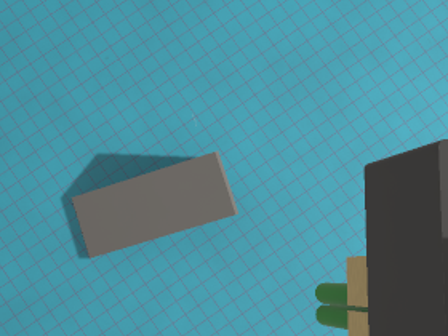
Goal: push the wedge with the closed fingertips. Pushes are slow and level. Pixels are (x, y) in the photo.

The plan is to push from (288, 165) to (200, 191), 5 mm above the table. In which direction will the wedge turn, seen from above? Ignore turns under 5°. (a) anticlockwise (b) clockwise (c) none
c
